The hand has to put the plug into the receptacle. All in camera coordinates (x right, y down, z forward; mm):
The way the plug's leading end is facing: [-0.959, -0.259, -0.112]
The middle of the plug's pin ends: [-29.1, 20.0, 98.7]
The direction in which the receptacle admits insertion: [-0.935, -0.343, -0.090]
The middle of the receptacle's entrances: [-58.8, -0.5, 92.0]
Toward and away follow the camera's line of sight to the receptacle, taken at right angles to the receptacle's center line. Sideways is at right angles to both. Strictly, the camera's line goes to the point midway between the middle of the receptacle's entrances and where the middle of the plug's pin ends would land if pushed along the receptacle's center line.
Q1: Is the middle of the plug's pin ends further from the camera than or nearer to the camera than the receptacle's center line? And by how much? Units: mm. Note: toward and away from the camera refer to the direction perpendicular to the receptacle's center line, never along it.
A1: 6 mm further
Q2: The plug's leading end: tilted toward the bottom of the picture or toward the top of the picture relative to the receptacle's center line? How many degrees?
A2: 5 degrees down
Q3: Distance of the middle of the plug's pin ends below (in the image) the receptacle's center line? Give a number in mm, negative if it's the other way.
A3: 8
